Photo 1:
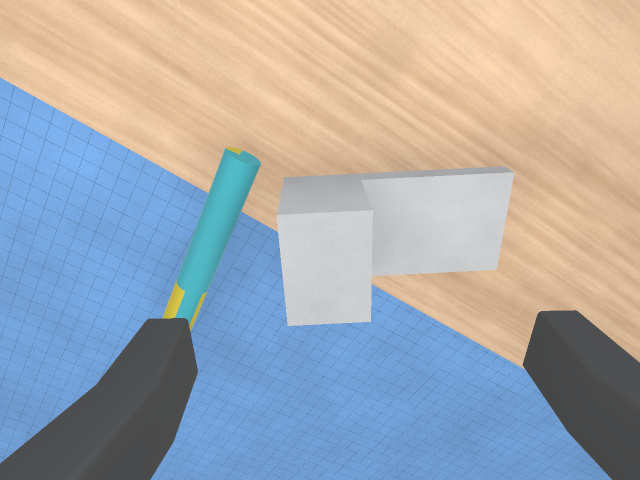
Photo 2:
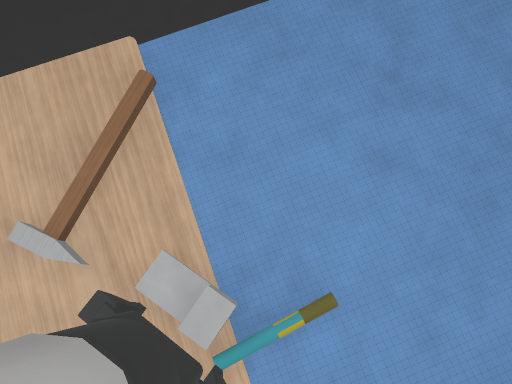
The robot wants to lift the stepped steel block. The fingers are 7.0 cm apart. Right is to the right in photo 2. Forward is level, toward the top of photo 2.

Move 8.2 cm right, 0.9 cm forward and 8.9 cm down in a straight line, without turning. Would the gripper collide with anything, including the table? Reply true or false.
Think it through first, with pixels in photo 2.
Path of the gripper's tip: (174, 343) to (273, 320)
Height above the table: 10.9 cm to 2.1 cm
After 9.0 cm, a finger hits the stepped steel block at (218, 309).
Answer: true
